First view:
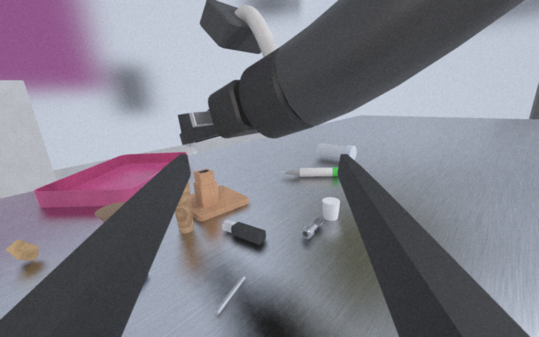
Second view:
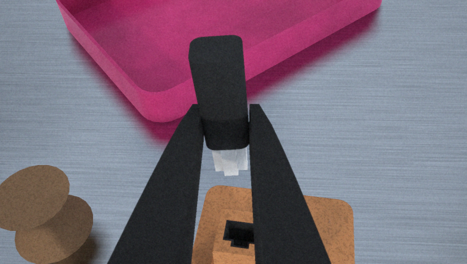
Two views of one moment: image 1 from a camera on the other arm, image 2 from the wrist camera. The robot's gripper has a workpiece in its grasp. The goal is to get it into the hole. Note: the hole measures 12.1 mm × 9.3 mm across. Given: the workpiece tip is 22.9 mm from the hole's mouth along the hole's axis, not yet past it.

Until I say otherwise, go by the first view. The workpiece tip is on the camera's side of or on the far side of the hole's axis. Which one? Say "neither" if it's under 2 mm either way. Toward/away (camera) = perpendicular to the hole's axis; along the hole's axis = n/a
Far side

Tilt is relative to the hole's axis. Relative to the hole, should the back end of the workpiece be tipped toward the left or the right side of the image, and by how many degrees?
Toward the right side, 3 degrees

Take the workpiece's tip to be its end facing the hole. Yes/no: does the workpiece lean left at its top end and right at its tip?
yes

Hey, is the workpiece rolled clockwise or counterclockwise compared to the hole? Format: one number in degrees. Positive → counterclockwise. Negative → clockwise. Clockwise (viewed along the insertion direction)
9

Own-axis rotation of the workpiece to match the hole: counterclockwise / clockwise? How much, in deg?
Clockwise, 9 degrees

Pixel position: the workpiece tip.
[192, 153]

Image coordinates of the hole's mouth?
[203, 171]

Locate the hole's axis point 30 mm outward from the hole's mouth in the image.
[200, 149]

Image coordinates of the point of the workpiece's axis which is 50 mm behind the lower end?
[184, 115]

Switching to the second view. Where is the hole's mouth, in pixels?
[242, 232]

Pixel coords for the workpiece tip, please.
[231, 163]

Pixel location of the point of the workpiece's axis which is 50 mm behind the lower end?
[216, 54]

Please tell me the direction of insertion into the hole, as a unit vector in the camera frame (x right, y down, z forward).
[0.03, 0.65, 0.76]

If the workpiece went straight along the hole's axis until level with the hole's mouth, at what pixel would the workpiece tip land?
[233, 196]

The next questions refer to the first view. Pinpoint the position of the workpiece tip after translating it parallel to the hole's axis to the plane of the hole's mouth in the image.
[194, 170]

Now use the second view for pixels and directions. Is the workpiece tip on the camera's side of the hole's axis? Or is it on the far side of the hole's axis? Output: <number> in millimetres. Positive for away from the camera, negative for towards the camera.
15.9

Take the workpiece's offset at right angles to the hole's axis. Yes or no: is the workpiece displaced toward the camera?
No

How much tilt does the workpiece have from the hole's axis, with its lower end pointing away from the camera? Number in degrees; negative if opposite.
-1
